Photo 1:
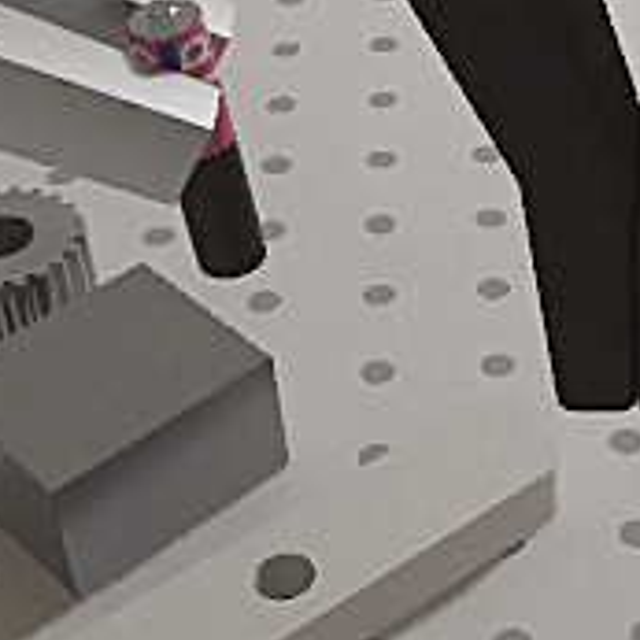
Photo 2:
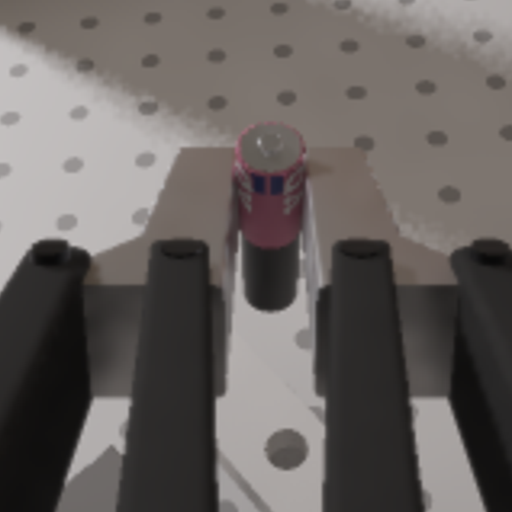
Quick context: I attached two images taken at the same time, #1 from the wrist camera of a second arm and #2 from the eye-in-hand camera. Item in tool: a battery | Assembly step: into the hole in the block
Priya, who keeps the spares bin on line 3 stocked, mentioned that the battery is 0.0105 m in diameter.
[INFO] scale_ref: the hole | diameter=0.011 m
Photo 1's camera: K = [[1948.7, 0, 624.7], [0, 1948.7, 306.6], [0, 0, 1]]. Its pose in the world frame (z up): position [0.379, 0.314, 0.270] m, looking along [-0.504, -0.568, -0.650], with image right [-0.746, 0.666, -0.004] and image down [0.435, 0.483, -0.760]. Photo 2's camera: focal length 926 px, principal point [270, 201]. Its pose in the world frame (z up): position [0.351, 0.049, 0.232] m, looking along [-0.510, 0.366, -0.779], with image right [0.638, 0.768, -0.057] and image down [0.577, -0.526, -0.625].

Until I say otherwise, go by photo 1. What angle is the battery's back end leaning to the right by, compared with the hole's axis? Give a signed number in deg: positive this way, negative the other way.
-4.8
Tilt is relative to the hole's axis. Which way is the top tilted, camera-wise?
Toward the camera.
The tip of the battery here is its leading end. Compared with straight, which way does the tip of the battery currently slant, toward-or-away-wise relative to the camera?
Away from the camera
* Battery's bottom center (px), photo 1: [233, 257]
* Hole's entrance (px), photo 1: [284, 576]
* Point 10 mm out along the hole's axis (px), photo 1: [277, 537]
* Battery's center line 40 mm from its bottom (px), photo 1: [170, 41]
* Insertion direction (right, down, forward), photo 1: [0.00, 0.76, 0.65]
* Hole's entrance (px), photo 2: [286, 449]
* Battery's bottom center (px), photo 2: [270, 289]
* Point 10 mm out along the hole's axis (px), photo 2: [284, 432]
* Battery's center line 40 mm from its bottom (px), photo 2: [270, 163]
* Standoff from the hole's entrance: 71.6 mm
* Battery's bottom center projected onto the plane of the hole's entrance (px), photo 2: [286, 446]
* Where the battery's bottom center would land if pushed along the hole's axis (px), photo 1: [288, 576]
